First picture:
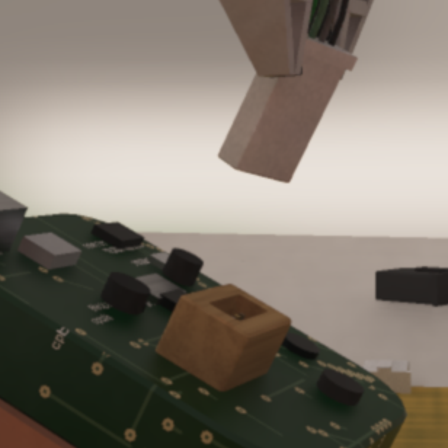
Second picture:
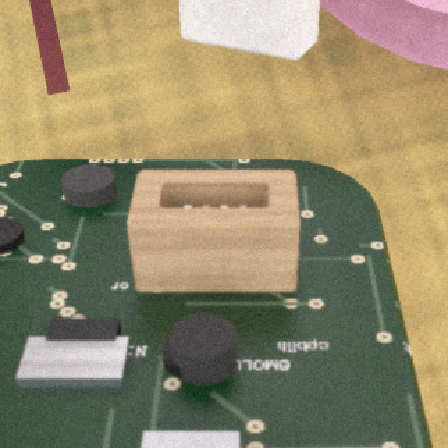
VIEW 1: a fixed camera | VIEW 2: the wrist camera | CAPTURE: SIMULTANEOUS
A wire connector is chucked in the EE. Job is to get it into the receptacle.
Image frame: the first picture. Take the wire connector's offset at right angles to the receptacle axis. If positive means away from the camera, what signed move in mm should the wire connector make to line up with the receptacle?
+1.9 mm
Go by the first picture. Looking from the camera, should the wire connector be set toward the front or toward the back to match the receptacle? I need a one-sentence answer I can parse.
It should be set toward the back.
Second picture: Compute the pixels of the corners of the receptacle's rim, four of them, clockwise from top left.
(162, 182), (268, 182), (269, 208), (158, 208)
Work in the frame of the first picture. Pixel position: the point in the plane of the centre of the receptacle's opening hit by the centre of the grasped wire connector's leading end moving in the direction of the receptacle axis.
(196, 290)
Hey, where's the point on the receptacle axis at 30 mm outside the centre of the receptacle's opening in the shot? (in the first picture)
(332, 114)
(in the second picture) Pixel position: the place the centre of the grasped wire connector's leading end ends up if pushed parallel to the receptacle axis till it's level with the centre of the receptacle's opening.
(249, 223)
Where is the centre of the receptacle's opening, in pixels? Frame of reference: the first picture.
(239, 307)
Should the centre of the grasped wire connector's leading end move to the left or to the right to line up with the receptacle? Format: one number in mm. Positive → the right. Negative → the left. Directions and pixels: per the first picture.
6.4
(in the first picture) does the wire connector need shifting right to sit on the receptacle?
yes
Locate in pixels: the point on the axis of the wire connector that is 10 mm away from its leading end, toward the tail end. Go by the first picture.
(285, 104)
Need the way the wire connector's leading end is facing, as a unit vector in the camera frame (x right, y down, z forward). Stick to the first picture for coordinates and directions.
[-0.42, 0.88, 0.22]
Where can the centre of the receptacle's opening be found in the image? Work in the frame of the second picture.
(214, 194)
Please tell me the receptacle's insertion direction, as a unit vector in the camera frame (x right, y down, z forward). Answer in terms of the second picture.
[0.00, 0.74, 0.67]
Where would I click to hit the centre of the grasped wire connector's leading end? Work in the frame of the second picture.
(248, 41)
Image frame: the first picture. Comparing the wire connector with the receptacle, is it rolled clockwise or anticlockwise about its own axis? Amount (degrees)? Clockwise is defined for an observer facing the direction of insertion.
clockwise, 25°
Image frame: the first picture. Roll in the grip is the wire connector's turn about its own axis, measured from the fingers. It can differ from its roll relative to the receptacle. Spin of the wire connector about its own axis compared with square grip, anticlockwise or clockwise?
clockwise
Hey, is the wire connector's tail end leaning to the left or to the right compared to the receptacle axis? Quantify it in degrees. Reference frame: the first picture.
0°
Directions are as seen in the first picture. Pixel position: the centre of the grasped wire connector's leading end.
(253, 170)
